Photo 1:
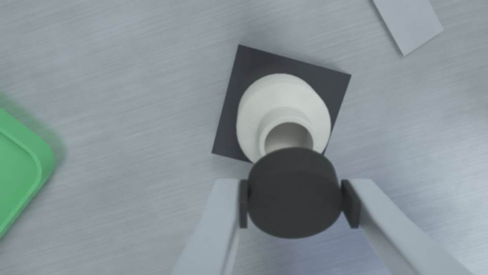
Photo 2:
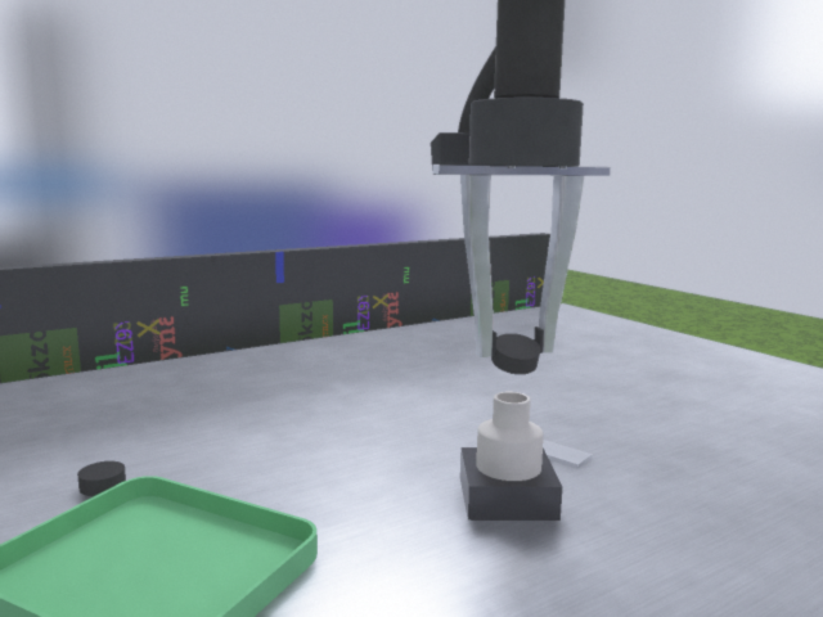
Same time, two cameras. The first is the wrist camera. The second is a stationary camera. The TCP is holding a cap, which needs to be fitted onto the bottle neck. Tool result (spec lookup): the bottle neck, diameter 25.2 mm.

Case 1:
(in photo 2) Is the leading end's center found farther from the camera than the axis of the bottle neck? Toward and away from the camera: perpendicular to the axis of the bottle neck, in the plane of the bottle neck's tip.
no
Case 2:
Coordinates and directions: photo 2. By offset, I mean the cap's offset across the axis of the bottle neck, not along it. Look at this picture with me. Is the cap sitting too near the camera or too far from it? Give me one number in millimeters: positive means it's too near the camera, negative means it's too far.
+4 mm
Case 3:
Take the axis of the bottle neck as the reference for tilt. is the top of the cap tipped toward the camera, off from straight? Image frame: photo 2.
yes
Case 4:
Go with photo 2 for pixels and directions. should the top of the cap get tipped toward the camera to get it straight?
no
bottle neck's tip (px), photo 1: (288, 145)
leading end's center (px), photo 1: (291, 181)
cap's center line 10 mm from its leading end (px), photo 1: (294, 202)
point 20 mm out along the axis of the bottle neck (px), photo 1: (294, 163)
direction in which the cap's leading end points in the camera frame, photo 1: [0.00, -0.58, 0.81]
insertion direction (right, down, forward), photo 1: [0.00, -0.31, 0.95]
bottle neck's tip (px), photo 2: (512, 397)
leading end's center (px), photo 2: (514, 361)
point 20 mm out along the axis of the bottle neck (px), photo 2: (513, 369)
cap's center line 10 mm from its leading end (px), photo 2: (516, 349)
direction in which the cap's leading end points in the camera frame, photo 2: [-0.09, 0.86, 0.50]
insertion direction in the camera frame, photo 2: [-0.01, 0.98, 0.22]
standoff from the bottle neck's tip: 27 mm
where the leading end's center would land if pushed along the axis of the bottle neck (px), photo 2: (512, 399)
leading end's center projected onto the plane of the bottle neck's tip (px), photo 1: (284, 154)
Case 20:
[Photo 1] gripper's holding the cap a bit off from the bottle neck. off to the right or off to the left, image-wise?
to the left
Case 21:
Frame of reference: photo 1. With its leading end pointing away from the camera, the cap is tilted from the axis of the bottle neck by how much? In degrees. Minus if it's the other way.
-17.1
